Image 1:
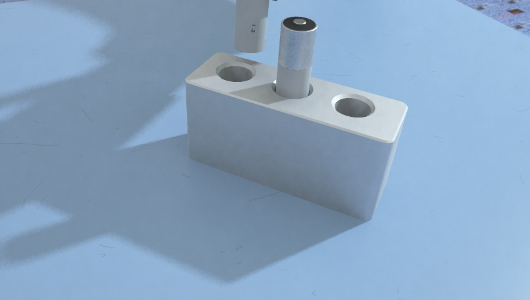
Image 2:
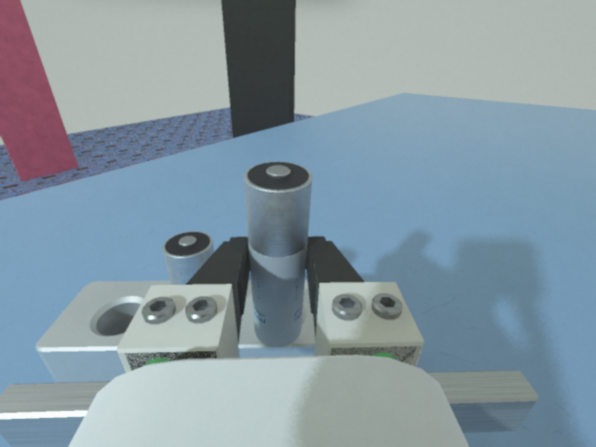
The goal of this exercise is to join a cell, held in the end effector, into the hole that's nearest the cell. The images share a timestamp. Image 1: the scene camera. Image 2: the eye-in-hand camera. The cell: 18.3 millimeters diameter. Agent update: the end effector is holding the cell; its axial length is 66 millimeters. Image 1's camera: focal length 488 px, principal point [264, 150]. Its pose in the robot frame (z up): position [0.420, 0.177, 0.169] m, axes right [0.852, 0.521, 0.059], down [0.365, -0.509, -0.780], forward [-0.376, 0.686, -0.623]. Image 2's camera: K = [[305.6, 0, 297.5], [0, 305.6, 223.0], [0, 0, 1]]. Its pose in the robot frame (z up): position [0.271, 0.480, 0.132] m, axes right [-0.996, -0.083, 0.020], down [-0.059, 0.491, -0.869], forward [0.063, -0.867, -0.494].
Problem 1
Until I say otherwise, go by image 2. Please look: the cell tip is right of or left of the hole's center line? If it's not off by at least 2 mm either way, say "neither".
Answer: neither

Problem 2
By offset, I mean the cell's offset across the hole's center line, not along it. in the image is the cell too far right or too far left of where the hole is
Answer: too far left

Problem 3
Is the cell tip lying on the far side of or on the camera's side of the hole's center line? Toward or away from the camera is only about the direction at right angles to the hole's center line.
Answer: Camera's side

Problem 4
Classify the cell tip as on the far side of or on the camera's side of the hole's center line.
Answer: Camera's side

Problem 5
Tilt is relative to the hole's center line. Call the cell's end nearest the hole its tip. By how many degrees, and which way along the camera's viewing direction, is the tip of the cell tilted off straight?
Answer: 5° away from the camera

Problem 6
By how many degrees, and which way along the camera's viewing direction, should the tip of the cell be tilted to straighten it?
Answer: 5° toward the camera
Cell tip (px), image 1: [249, 47]
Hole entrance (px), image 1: [235, 71]
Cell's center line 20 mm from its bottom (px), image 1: [251, 13]
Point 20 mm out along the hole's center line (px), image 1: [236, 39]
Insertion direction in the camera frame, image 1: [-0.06, 0.78, 0.62]
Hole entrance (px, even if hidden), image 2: [280, 312]
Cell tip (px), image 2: [278, 326]
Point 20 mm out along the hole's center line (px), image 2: [280, 277]
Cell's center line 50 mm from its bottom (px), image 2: [278, 220]
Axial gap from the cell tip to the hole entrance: 9 mm
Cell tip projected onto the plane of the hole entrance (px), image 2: [278, 341]
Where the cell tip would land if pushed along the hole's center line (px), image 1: [248, 60]
